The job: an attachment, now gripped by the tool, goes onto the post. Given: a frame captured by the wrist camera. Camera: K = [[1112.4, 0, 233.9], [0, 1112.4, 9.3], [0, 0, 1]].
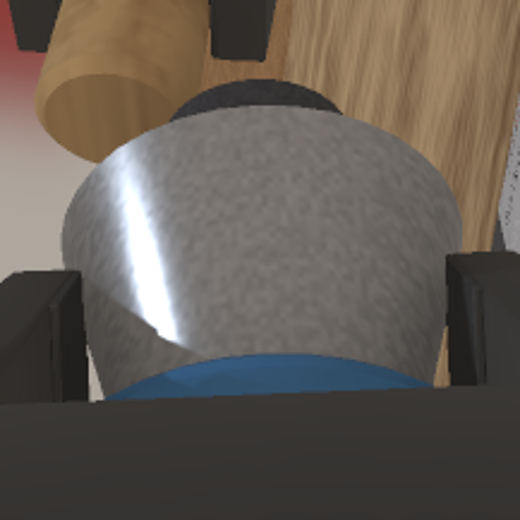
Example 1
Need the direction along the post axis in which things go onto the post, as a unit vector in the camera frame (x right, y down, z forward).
[0.08, -0.66, 0.74]

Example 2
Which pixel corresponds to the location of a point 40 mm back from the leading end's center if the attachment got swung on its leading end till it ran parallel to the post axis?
x=235, y=393

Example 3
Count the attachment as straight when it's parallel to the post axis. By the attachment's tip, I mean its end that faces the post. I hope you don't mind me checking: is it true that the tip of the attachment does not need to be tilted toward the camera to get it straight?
No

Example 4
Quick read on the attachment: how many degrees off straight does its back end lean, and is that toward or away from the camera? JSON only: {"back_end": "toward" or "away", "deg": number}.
{"back_end": "toward", "deg": 4.8}

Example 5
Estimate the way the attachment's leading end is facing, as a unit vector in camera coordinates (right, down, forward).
[-0.02, -0.61, 0.79]

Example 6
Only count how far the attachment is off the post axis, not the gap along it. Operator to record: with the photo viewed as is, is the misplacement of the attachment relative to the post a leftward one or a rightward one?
Rightward

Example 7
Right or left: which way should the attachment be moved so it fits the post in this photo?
left

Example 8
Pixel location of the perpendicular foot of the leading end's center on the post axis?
x=109, y=136

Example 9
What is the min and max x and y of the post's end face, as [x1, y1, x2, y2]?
[44, 73, 180, 167]

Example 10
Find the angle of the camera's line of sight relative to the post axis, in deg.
48.8°

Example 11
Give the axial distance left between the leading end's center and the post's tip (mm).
2.8 mm

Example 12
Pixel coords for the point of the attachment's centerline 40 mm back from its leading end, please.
x=267, y=381

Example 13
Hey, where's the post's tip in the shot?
x=112, y=122

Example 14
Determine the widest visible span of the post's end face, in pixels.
138 px

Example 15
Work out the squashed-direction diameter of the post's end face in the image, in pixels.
91 px

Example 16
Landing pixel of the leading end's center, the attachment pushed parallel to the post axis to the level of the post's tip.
x=258, y=136
